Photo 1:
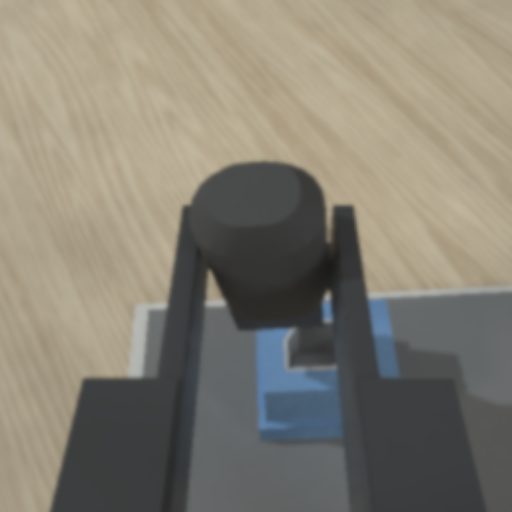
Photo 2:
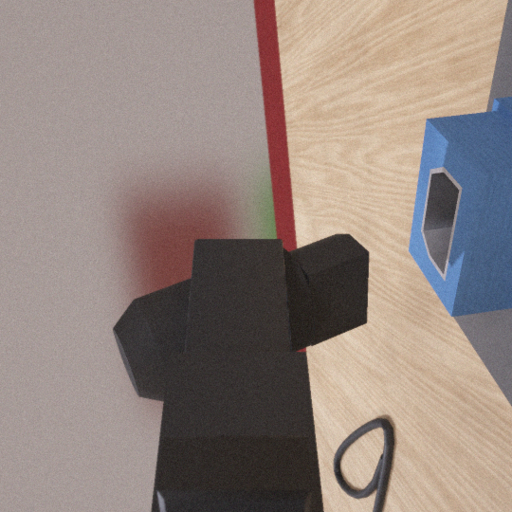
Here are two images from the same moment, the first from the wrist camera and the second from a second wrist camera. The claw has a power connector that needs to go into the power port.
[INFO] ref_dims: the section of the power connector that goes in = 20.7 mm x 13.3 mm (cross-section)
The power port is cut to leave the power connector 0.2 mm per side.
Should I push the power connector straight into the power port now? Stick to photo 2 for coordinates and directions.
No. Tilt the power connector's back end 12 degrees toward the top of the picture and 11 degrees to the far side, pivoting on its tip. Shift the power connector 0.010 m toward the top of the picture and 0.007 m to the near side. Then guide it straight in.
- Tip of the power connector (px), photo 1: (280, 303)
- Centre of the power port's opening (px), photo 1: (327, 343)
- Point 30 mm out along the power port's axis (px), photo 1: (331, 272)
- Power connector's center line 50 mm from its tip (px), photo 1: (256, 207)
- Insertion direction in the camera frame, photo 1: [0.04, 0.63, 0.77]
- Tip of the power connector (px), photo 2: (352, 273)
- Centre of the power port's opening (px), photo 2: (438, 218)
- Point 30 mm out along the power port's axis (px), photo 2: (306, 235)
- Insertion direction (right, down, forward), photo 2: [0.99, -0.14, 0.09]
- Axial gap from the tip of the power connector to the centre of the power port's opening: 0.019 m
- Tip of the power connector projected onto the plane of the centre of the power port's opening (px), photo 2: (431, 262)
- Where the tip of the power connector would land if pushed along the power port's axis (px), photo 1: (282, 345)
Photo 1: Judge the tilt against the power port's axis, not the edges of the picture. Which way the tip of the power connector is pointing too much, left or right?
It points too much to the right.
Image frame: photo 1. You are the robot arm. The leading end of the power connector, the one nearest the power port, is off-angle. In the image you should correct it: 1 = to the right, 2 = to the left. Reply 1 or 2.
2
